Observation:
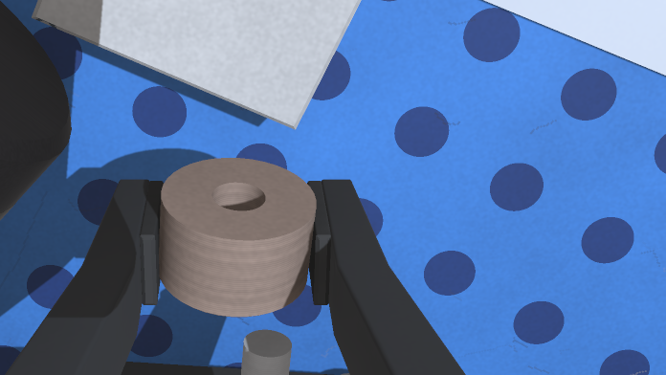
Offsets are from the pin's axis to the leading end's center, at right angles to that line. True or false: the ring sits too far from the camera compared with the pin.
True
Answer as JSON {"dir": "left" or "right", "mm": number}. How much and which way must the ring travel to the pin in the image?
{"dir": "right", "mm": 5.4}
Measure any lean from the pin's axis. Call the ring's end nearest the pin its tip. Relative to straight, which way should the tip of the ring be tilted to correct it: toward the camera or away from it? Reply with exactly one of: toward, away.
toward
